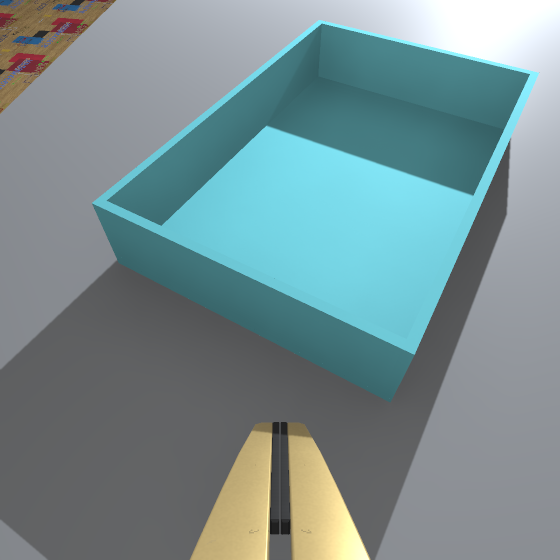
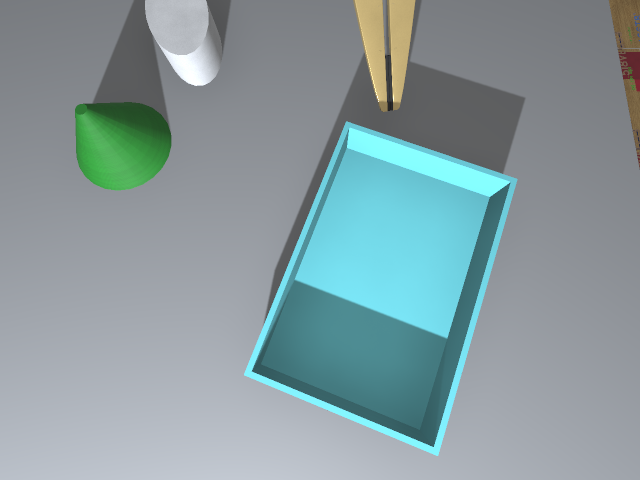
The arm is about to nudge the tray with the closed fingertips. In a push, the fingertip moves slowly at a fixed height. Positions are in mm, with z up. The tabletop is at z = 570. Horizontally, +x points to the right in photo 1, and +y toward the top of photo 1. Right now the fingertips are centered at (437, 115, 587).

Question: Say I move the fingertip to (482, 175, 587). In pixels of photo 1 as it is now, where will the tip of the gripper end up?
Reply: (391, 277)

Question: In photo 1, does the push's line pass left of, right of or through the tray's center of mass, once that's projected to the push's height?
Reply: Right of it

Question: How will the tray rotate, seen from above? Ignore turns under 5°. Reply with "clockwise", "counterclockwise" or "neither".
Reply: counterclockwise
